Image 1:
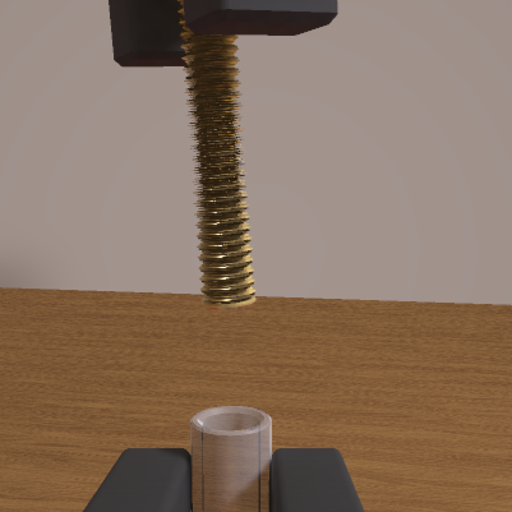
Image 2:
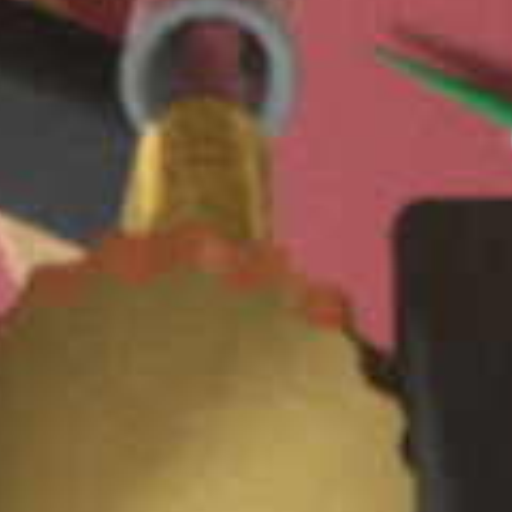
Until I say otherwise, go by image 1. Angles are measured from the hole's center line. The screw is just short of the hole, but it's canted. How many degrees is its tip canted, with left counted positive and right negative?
-4°
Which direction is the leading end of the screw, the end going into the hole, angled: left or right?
right
